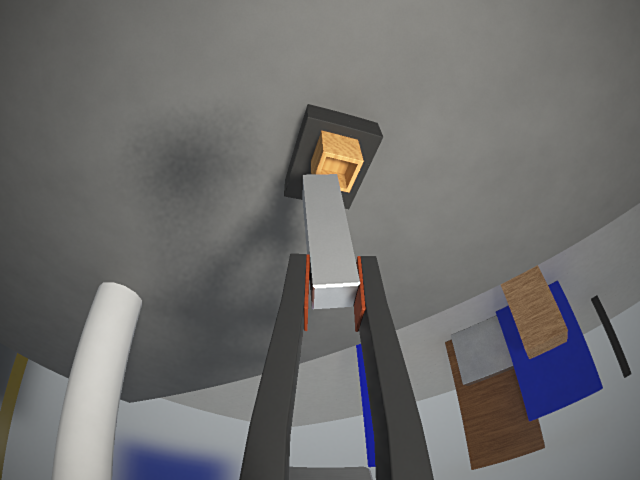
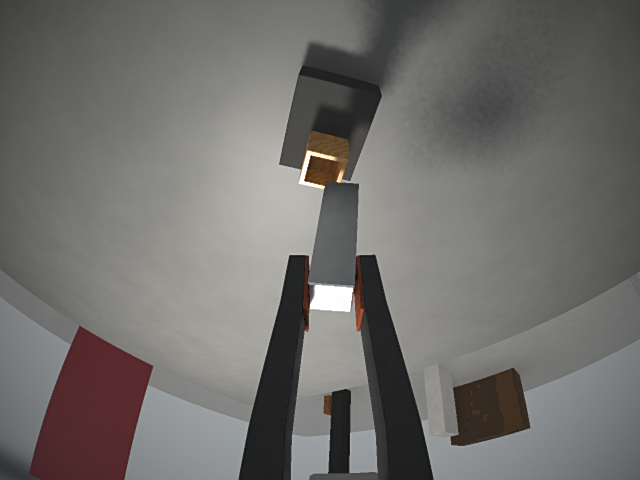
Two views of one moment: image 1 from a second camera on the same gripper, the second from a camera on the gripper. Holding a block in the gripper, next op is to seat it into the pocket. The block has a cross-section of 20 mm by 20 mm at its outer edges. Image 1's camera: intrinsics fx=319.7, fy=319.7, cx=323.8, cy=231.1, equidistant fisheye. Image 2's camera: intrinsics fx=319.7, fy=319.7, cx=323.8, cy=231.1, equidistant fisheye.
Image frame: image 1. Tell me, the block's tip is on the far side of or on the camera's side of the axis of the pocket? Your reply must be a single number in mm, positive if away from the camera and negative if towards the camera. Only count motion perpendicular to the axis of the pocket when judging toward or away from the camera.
-5.3
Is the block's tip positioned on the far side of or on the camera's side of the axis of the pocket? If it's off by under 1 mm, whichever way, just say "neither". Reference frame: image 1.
Camera's side
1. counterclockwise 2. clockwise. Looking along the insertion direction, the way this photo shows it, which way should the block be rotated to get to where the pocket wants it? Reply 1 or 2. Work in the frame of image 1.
2
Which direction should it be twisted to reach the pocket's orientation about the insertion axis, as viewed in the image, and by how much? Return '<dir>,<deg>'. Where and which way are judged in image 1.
clockwise,14
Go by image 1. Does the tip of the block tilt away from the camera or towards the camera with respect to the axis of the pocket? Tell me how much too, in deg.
1° towards
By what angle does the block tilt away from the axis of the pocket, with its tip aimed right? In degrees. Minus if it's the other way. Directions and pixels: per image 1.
-3
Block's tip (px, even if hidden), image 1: (319,186)
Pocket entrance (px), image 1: (337,173)
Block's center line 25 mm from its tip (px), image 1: (323,215)
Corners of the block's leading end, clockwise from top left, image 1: (304,175), (335,174), (333,198), (303,198)
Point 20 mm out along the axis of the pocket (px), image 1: (339,192)
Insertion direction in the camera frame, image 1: [-0.05, -0.72, 0.69]
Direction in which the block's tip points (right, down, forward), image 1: [-0.10, -0.73, 0.67]
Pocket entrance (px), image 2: (322,172)
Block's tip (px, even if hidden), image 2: (341,195)
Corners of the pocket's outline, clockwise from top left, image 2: (310,154), (343,162), (334,188), (303,181)
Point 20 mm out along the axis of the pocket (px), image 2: (321,190)
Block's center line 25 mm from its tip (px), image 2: (338,221)
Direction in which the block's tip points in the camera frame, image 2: [0.10, -0.68, 0.72]
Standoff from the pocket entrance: 19.4 mm
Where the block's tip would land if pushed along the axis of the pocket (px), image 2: (341,177)
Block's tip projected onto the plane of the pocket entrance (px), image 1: (318,168)
